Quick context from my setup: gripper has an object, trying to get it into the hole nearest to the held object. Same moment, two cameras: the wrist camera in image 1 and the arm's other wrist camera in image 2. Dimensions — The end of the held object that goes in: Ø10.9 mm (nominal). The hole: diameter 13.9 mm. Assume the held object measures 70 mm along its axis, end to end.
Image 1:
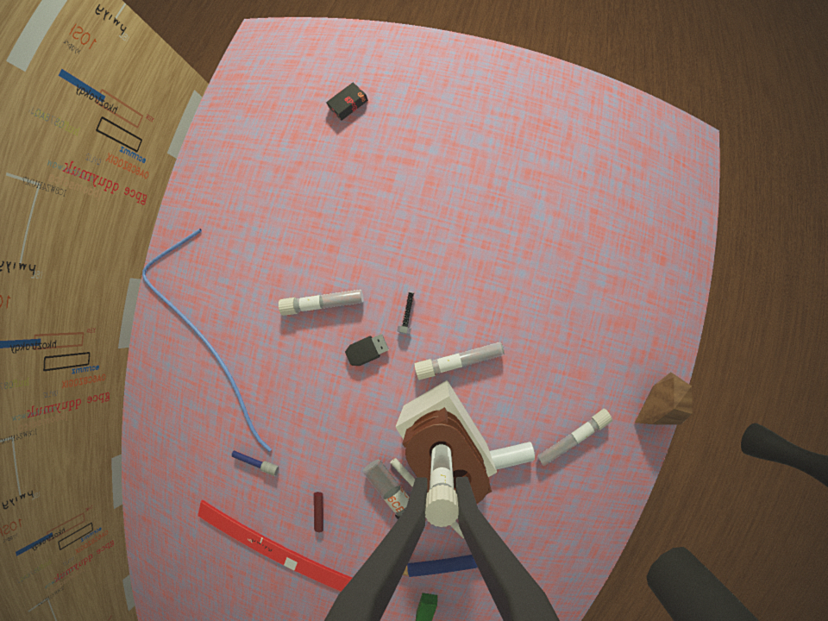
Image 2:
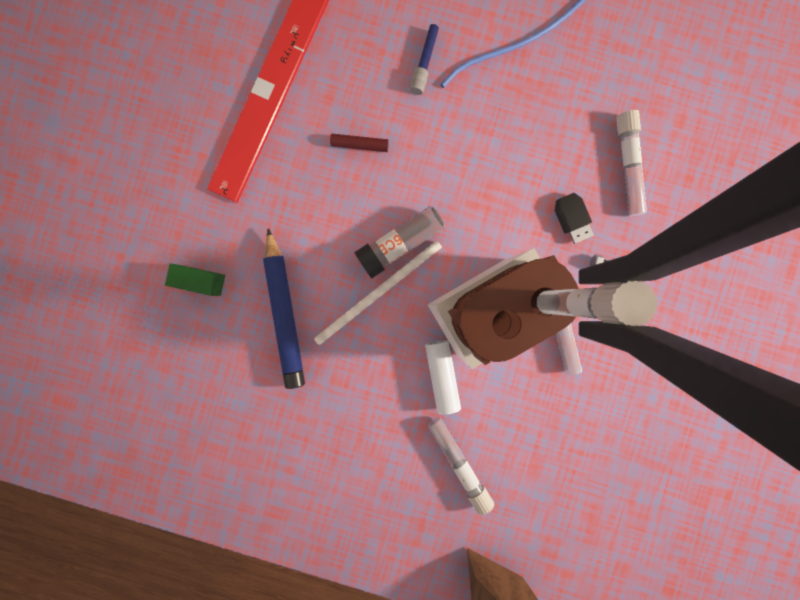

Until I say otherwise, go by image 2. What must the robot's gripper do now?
It's lined up and straight, so slide it straight in.
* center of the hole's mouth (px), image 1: (441, 452)
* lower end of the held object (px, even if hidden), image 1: (441, 452)
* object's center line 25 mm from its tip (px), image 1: (441, 470)
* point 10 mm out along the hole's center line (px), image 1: (441, 458)
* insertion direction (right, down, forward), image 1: [0.07, 0.01, 1.00]
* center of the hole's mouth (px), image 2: (545, 302)
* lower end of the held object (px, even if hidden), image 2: (547, 302)
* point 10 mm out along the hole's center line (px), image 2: (553, 302)
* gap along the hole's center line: 1.9 mm
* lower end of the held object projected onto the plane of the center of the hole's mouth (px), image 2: (546, 302)
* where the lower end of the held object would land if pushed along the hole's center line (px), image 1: (441, 451)
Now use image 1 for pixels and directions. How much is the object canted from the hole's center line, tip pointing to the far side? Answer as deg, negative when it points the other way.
0
